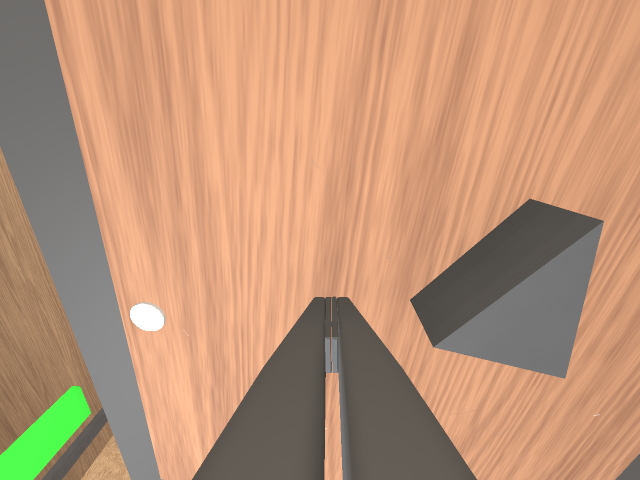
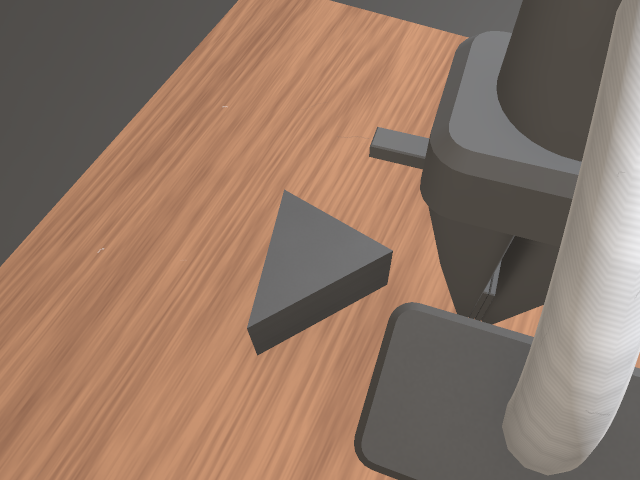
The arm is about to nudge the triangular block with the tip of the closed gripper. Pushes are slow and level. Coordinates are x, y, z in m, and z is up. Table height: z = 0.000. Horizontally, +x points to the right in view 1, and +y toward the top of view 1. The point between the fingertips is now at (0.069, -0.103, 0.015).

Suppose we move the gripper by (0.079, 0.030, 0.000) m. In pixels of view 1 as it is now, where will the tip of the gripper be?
(525, 256)

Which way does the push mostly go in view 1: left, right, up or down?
right

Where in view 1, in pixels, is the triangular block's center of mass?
(502, 298)

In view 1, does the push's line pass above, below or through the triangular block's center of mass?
Above it

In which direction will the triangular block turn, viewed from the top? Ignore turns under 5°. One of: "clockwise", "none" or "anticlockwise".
clockwise
